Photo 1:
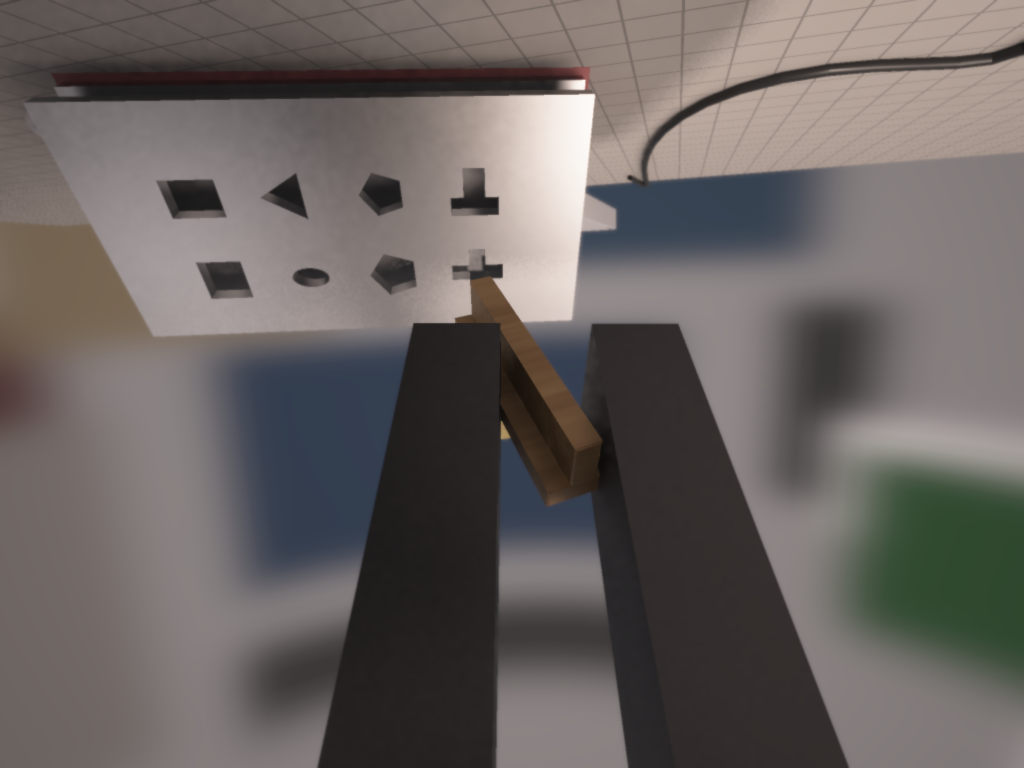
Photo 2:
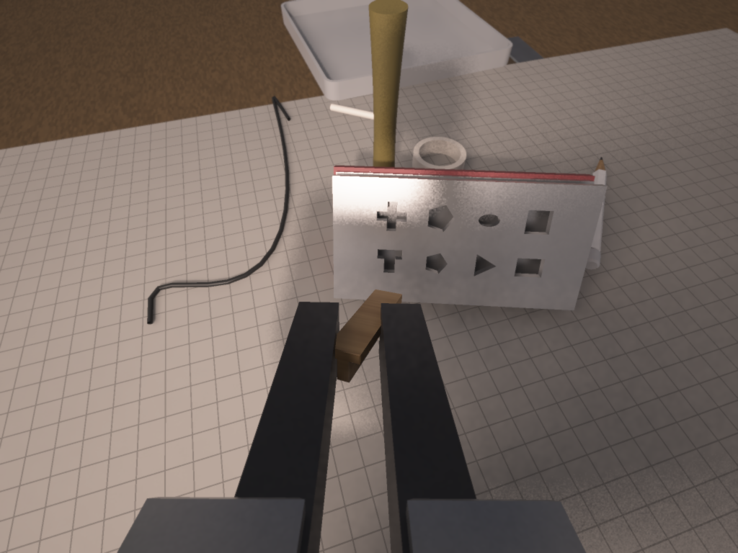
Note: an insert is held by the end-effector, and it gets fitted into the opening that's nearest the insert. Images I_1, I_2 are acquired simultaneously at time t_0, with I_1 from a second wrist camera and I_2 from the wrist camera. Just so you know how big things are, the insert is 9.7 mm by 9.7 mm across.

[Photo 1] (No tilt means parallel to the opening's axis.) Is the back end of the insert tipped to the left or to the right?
right

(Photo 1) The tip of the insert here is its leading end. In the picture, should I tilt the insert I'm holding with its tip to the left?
No

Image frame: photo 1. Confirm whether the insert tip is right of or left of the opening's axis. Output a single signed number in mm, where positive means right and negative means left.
0

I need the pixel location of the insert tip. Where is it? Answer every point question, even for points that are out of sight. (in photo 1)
[481, 302]

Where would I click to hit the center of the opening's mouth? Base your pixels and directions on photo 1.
[474, 192]

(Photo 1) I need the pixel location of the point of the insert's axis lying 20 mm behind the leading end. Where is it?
[526, 376]

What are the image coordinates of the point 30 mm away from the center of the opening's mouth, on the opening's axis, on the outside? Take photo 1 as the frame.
[478, 260]

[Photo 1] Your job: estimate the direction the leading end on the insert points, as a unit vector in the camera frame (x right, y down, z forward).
[-0.37, -0.63, 0.68]

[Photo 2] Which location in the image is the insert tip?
[388, 304]

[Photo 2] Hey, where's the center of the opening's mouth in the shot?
[389, 261]

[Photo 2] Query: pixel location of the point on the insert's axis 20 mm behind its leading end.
[367, 332]

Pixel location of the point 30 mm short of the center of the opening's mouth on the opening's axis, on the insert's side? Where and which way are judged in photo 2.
[388, 290]

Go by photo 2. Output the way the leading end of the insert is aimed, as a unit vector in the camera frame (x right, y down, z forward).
[0.35, -0.36, 0.86]

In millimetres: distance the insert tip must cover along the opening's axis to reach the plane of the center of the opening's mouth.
43 mm

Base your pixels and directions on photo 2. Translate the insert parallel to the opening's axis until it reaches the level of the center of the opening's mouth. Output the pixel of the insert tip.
[389, 260]

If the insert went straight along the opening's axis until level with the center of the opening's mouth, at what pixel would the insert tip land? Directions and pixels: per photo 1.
[474, 195]
